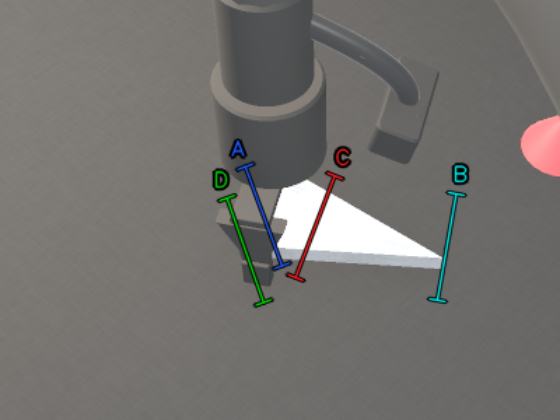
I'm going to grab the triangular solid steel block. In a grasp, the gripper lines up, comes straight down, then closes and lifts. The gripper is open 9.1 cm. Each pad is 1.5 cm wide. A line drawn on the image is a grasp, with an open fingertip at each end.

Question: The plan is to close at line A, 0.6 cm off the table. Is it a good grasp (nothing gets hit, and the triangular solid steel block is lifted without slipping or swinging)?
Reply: No.
